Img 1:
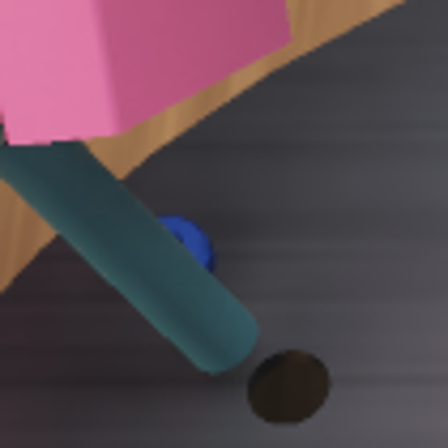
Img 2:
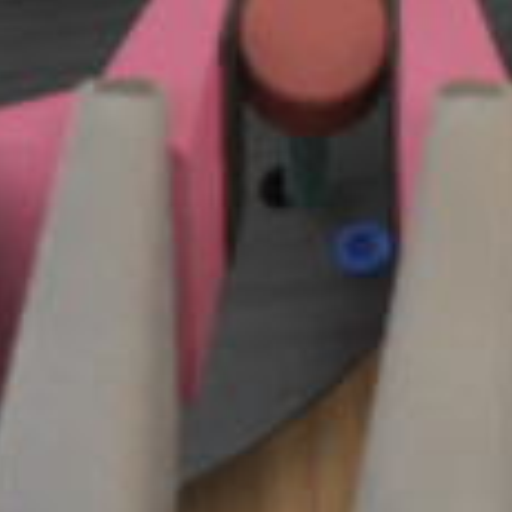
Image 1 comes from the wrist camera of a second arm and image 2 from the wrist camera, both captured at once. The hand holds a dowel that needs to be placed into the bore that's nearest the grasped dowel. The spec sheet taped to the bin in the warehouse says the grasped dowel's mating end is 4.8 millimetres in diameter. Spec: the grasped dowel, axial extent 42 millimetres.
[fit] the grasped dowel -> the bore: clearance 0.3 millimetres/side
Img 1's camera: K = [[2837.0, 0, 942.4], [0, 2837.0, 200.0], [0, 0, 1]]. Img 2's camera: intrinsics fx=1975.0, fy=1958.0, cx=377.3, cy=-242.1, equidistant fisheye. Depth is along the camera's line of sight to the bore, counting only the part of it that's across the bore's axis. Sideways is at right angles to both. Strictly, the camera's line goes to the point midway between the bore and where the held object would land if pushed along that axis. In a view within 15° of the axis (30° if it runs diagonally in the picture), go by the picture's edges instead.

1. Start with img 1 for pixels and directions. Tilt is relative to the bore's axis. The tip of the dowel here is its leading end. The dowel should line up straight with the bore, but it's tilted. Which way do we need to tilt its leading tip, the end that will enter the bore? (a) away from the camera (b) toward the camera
a
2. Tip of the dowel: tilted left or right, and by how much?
Right by 12.0°
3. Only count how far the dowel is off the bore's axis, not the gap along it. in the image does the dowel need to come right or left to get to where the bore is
right
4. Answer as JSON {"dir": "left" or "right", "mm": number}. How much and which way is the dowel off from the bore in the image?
{"dir": "left", "mm": 2}
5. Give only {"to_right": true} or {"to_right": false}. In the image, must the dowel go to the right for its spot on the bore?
{"to_right": true}
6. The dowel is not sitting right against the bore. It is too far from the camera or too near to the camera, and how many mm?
Too far from the camera, by 4 mm.
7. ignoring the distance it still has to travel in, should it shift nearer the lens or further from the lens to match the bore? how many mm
nearer the lens, 4 mm
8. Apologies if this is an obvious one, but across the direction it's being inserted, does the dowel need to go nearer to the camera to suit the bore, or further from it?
nearer
